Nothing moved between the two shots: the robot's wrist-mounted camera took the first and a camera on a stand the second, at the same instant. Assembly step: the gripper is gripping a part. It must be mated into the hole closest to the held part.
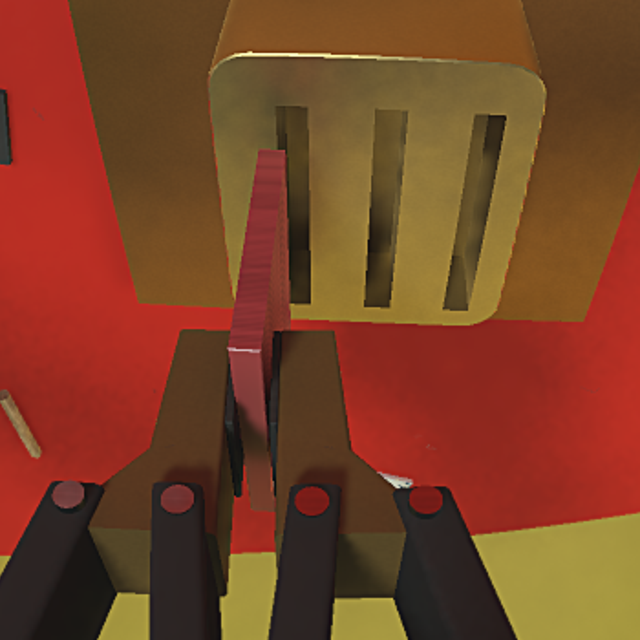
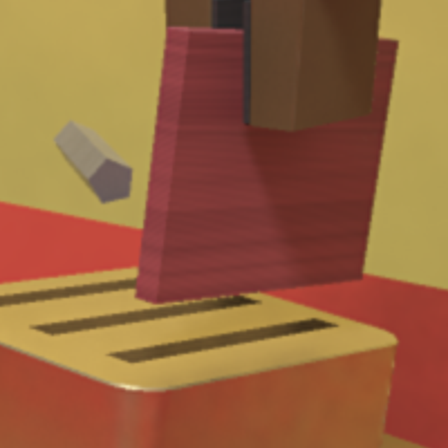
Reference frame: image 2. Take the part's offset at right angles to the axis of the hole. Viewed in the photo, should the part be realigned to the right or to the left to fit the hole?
Left
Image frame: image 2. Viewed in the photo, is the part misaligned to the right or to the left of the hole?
Right
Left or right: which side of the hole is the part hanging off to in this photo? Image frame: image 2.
right
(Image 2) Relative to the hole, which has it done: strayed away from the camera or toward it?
toward
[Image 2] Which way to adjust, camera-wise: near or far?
Far.
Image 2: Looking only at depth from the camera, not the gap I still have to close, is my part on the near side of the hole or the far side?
It's on the near side.
